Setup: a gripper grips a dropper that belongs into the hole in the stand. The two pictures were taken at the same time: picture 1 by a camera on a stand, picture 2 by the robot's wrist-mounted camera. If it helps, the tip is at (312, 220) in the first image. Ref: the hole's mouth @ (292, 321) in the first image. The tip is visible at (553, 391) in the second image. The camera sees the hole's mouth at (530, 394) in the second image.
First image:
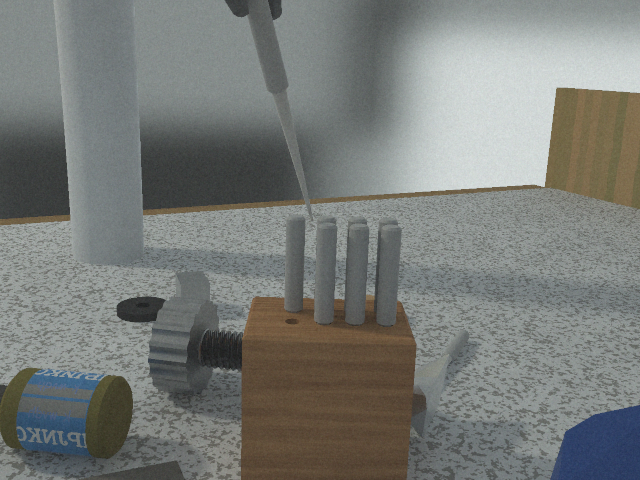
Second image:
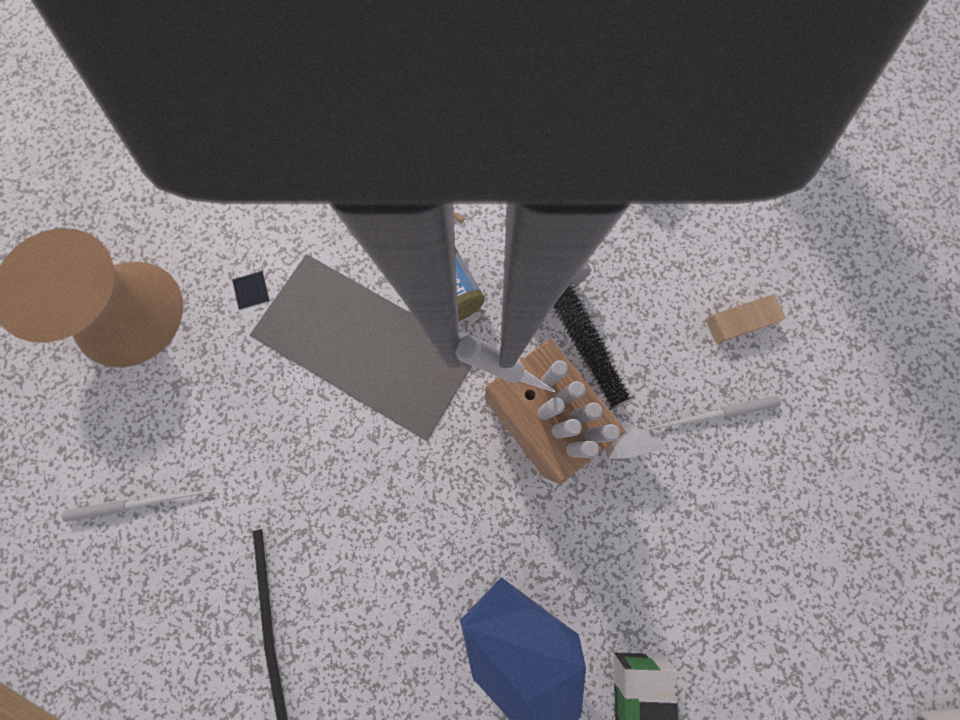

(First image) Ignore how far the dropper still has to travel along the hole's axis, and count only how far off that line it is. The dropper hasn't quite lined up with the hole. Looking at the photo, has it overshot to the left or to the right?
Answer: It has overshot to the right.
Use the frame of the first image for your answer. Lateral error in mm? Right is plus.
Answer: 7 mm
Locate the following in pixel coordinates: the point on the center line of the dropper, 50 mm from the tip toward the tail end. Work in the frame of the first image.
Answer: (281, 102)
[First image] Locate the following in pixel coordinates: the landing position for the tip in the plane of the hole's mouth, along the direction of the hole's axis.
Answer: (309, 319)
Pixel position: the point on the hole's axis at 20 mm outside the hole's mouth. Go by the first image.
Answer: (293, 273)
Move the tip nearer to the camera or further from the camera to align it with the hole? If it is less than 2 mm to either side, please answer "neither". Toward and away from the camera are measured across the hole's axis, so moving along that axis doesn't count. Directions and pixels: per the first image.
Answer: Nearer
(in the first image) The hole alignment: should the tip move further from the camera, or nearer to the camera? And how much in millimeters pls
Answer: Nearer, 3 mm
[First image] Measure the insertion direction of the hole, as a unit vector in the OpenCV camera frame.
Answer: [-0.03, 0.97, 0.26]
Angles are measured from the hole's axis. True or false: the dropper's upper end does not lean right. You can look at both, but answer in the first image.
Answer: true
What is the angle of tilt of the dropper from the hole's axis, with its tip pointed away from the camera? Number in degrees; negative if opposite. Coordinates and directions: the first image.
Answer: 19
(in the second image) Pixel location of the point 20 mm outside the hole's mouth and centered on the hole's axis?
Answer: (534, 389)
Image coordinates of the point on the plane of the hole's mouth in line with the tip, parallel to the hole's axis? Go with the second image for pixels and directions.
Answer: (542, 400)
